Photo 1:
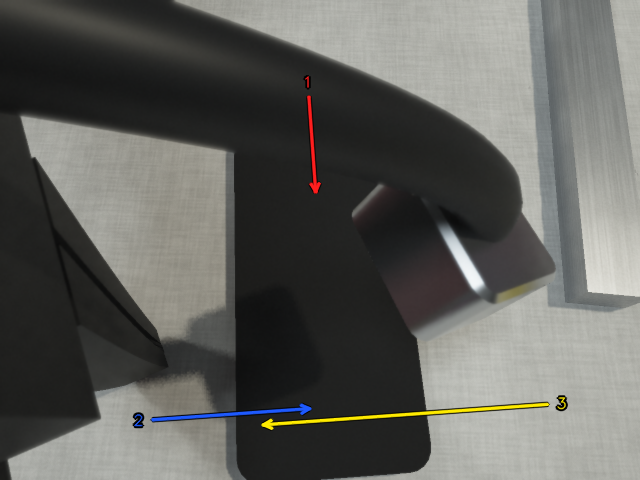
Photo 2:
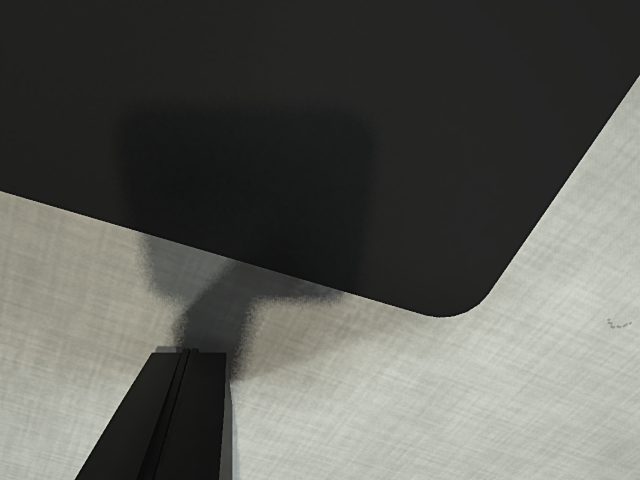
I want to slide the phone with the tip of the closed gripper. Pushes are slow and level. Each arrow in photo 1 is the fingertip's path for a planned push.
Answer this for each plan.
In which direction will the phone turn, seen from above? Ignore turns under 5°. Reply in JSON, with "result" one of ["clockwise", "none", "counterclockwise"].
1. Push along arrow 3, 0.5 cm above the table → {"result": "clockwise"}
